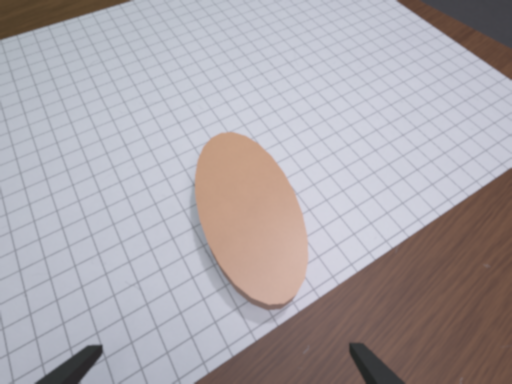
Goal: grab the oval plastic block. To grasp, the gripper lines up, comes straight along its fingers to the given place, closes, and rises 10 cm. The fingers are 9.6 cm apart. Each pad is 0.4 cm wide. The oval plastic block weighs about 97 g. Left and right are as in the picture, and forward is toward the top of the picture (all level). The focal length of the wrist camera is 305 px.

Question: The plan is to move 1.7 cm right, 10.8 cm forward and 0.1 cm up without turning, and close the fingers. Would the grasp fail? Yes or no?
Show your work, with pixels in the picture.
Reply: Open fingertips: [179, 131] and [350, 131]
Their height above the table: 4.9 cm
Way in: clear.
Between the pads: nothing. They close 3.2 cm short of it.
Answer: Yes
